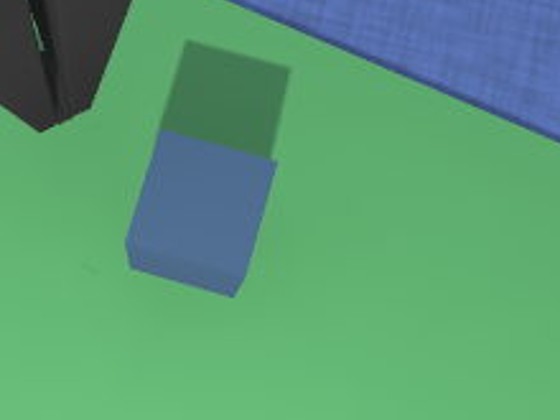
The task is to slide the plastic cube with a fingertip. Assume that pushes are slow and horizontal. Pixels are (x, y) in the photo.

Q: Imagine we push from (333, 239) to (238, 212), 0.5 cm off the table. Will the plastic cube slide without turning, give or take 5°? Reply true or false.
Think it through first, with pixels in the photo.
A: In the photo, it goes mostly left.
The center of mass is at (199, 218). Projected to the push's height, it's at (197, 227).
The push's line passes above the center of mass.
Pushing left, above the center of mass, turns it counterclockwise.
Answer: false
